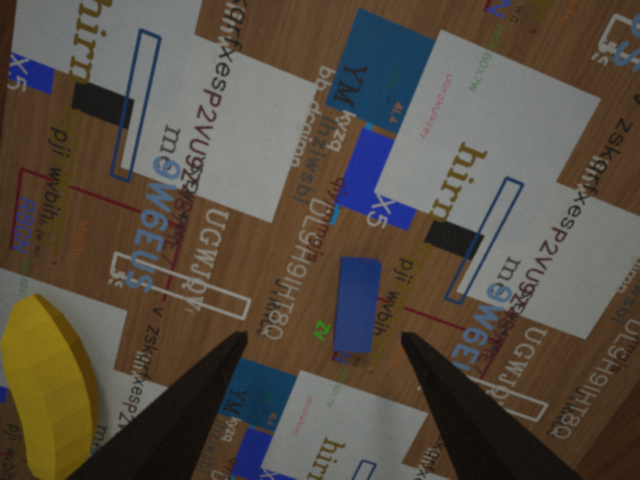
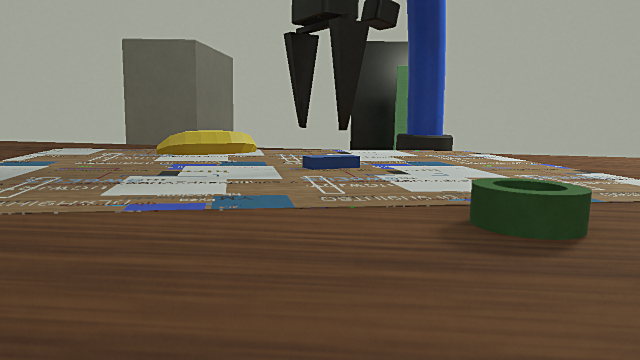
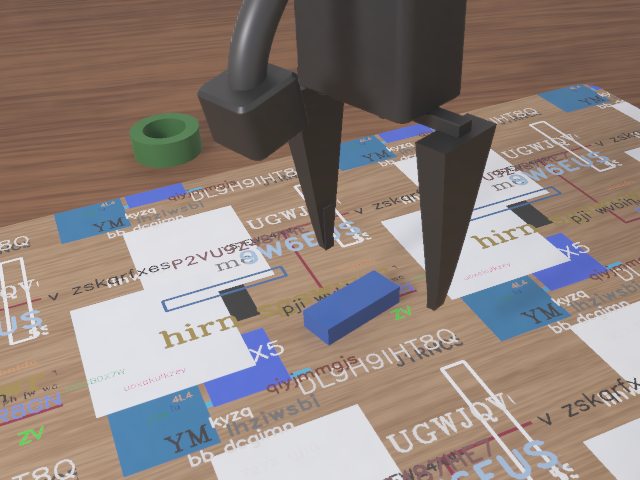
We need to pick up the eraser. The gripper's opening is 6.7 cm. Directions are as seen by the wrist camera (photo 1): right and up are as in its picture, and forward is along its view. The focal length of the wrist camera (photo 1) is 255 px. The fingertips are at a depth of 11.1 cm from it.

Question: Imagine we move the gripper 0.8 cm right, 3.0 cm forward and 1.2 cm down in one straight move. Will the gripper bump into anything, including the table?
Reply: No
